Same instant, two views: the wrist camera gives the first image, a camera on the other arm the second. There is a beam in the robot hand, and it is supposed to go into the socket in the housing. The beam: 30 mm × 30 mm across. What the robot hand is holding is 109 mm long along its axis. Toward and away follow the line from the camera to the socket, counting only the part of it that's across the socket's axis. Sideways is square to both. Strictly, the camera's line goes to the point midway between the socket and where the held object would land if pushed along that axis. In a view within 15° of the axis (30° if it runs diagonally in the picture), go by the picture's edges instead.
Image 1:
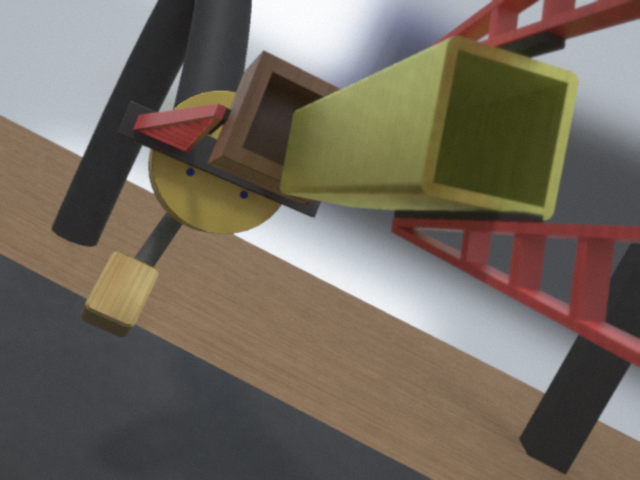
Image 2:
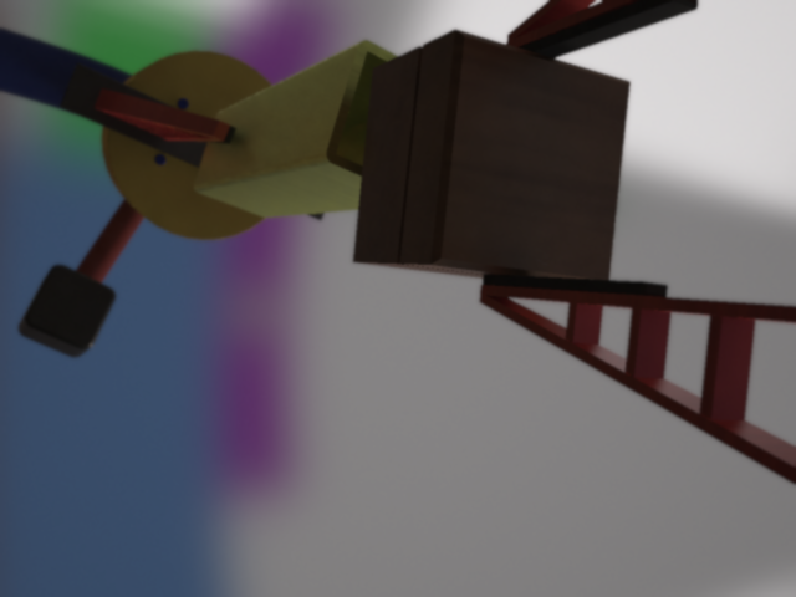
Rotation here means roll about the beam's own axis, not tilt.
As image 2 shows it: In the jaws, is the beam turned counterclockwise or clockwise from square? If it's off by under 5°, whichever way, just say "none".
none
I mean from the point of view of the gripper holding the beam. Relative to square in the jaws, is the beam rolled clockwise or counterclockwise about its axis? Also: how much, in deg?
3° clockwise
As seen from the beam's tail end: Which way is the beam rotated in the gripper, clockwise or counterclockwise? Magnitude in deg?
3° clockwise
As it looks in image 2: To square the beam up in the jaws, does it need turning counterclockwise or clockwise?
Clockwise
